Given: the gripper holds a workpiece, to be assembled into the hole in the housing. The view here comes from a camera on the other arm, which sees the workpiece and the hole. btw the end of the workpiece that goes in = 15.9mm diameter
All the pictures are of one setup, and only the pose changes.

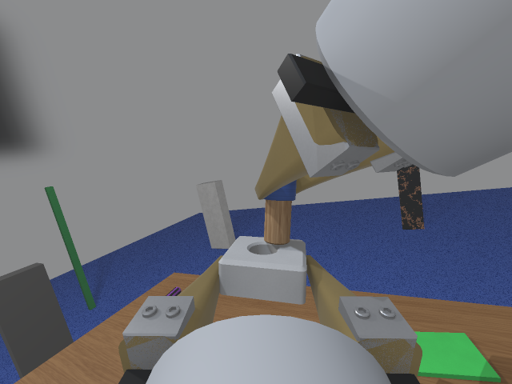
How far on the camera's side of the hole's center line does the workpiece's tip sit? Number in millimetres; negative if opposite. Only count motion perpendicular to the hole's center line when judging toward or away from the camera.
-7.0
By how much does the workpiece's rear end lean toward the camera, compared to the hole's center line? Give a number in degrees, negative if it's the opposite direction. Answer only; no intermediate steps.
-6
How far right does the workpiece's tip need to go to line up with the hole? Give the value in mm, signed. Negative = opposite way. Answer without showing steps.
-8.0
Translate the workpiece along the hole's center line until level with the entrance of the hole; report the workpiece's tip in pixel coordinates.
(276, 243)
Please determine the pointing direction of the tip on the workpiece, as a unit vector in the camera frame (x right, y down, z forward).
[-0.04, 1.00, 0.07]

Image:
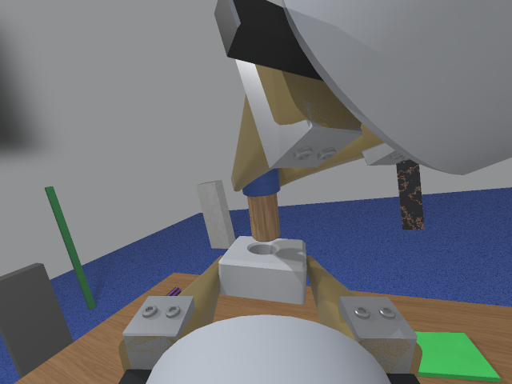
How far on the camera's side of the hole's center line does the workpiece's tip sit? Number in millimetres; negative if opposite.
+3.4
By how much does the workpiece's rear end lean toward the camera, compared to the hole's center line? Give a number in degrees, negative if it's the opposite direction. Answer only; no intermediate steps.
+5
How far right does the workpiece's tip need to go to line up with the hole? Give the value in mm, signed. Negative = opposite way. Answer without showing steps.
-1.8
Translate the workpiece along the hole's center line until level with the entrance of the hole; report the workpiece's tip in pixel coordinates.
(266, 250)
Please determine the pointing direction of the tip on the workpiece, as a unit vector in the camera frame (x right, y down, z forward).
[0.11, 0.96, 0.25]

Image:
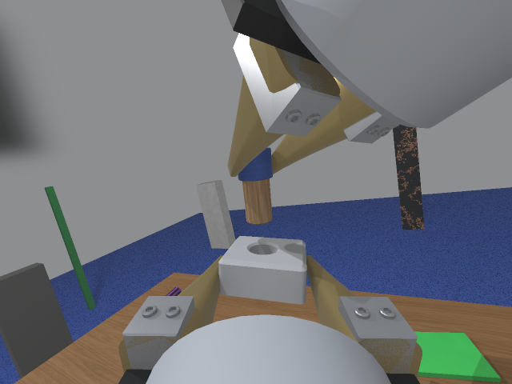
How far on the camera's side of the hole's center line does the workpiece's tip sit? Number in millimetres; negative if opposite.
-7.0
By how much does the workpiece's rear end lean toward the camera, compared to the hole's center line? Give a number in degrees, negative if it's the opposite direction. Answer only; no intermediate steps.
+4
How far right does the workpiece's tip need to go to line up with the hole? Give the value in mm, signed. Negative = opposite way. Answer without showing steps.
+2.2
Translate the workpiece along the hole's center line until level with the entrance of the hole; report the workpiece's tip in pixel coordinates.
(259, 243)
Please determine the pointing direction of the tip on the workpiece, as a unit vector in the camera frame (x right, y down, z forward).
[0.09, 0.97, 0.23]

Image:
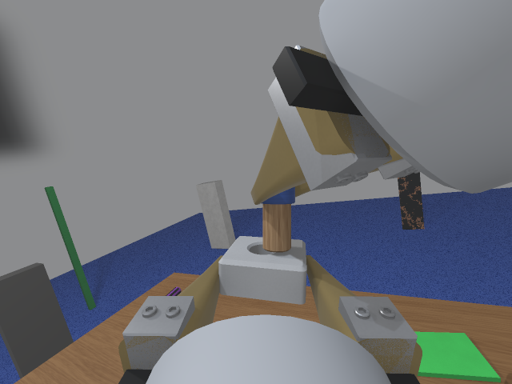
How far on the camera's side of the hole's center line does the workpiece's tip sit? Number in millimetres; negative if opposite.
+3.7
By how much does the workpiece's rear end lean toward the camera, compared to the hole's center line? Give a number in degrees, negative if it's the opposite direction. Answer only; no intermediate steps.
-8
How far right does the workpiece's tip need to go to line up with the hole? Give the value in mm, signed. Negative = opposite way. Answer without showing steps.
-7.8
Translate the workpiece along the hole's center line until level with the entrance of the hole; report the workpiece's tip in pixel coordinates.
(276, 250)
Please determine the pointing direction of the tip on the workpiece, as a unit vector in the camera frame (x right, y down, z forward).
[0.00, 1.00, 0.04]

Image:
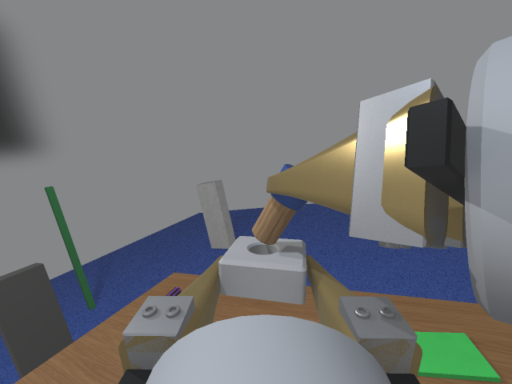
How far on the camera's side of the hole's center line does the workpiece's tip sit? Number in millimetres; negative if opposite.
-0.1
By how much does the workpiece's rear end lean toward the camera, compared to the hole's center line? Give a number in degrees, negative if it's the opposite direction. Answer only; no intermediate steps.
+13
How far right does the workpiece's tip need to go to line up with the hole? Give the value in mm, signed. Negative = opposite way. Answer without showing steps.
-0.1
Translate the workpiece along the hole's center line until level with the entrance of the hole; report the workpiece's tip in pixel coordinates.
(263, 247)
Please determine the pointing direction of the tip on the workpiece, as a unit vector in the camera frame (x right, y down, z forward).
[-0.45, 0.82, 0.36]

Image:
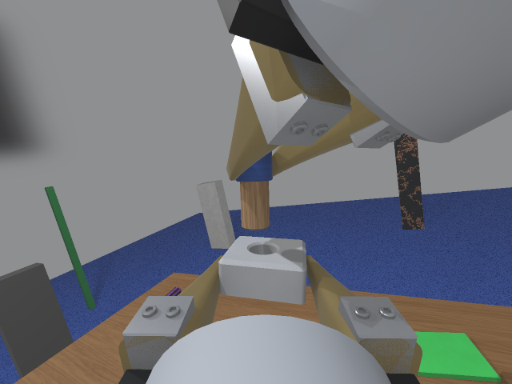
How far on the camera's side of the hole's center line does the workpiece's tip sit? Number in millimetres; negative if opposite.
+3.1
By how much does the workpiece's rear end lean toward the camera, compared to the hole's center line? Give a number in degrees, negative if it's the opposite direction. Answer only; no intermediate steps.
-3
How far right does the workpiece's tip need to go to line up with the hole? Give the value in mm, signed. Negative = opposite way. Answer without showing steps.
+4.3
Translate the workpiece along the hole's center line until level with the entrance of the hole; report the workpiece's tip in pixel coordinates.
(255, 249)
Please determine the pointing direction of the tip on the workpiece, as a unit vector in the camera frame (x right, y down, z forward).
[0.03, 0.99, 0.12]

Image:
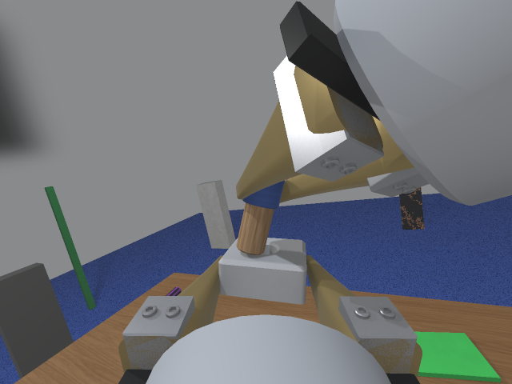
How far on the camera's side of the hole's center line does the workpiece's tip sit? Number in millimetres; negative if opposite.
+7.0
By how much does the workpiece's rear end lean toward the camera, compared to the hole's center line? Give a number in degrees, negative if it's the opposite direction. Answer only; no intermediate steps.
-4
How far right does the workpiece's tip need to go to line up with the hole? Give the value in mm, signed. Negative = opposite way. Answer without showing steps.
+7.6
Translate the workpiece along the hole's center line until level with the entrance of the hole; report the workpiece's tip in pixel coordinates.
(250, 252)
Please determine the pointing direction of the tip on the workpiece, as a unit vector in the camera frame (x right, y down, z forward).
[-0.22, 0.97, 0.10]

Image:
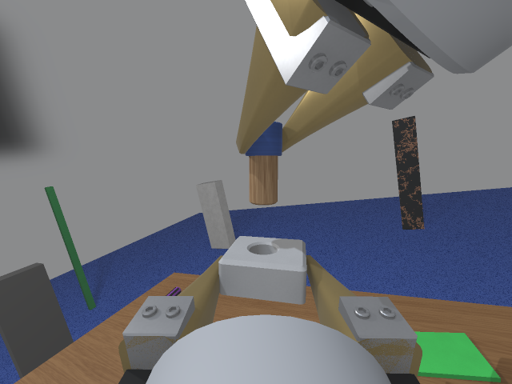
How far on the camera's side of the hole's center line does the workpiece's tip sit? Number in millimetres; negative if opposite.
0.0
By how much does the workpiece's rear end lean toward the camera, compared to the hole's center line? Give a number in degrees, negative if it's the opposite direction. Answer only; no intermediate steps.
0
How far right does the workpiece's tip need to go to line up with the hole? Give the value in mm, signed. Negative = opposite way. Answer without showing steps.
0.0
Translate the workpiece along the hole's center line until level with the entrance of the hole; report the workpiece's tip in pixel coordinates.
(263, 247)
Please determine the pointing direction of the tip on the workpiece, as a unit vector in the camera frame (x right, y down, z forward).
[0.00, 0.99, 0.17]
